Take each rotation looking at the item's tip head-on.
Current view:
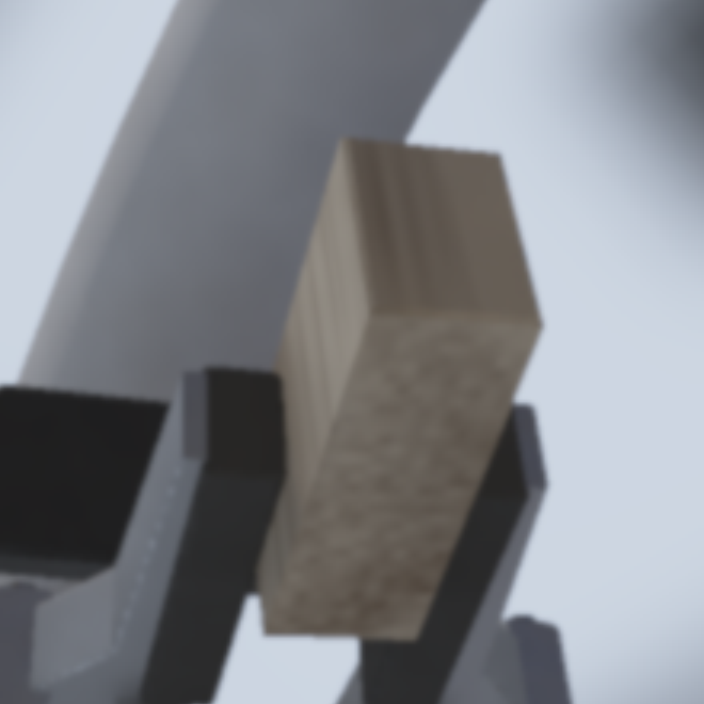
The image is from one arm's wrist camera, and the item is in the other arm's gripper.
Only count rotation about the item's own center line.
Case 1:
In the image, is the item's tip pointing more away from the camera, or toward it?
toward

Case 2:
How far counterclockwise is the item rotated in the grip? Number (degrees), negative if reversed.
+3
